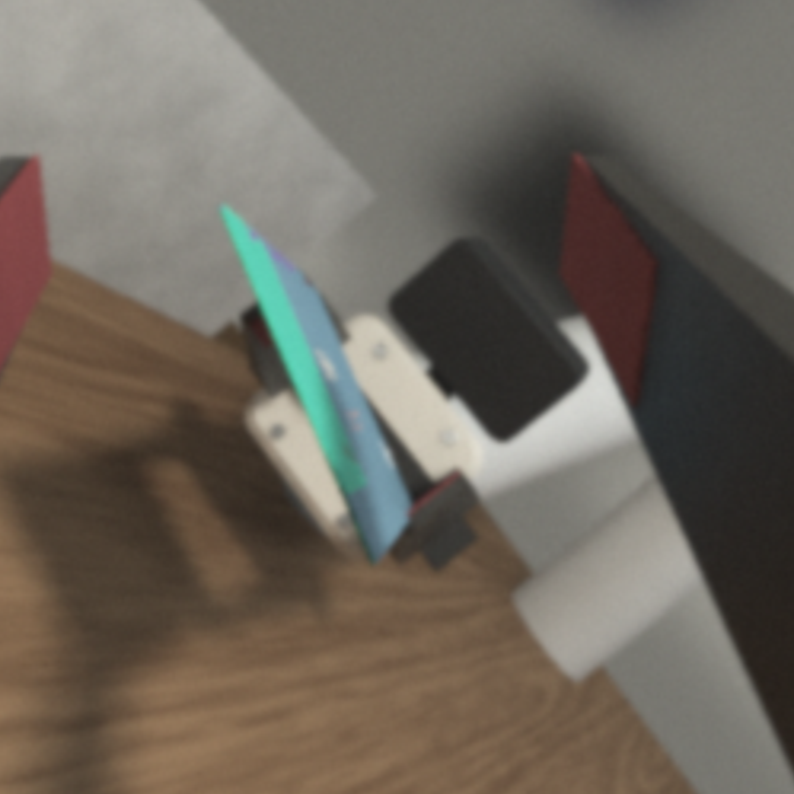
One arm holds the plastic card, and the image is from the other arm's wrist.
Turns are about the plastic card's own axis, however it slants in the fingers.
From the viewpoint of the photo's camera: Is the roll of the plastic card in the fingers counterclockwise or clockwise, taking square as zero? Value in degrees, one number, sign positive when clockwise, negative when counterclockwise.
14
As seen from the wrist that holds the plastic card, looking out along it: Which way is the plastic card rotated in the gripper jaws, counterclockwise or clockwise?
counterclockwise
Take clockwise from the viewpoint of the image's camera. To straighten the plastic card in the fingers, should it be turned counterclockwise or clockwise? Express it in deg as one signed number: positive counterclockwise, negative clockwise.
14
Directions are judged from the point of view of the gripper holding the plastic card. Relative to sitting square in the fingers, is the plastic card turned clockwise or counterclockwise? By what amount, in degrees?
counterclockwise, 14 degrees
